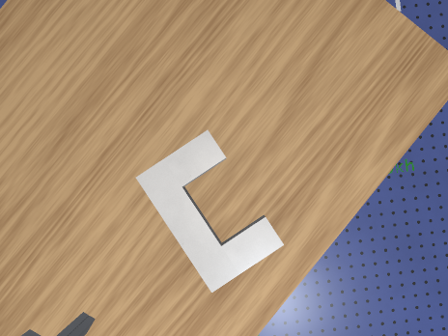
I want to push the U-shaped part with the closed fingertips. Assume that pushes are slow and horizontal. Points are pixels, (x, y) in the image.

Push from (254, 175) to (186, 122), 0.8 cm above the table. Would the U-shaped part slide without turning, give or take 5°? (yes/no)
no
